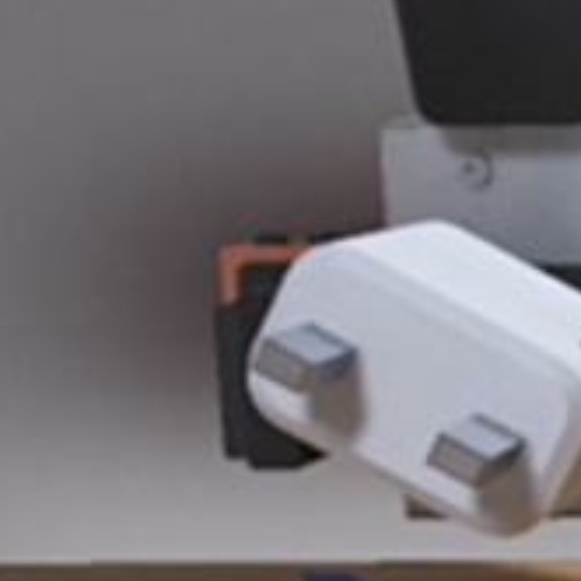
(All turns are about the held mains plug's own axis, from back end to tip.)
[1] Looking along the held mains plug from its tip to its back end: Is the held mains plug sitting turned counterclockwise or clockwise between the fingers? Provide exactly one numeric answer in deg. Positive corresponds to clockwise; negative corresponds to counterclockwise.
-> +29.1
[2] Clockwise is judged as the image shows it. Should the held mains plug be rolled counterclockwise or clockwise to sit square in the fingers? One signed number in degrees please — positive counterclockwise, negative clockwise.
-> +29.1
